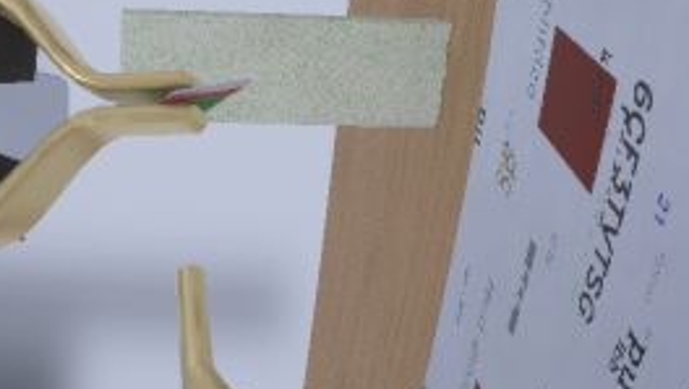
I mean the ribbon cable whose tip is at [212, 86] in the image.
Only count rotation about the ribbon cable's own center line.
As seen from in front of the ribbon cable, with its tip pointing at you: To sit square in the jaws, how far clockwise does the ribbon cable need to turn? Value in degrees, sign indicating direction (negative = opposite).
14

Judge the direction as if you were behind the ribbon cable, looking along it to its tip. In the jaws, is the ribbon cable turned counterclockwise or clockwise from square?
Clockwise

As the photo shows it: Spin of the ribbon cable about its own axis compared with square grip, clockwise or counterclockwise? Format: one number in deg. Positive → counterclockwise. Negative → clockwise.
14

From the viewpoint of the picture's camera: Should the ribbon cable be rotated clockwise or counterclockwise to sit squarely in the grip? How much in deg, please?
Clockwise, 14°

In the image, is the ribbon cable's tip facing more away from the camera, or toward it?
Toward
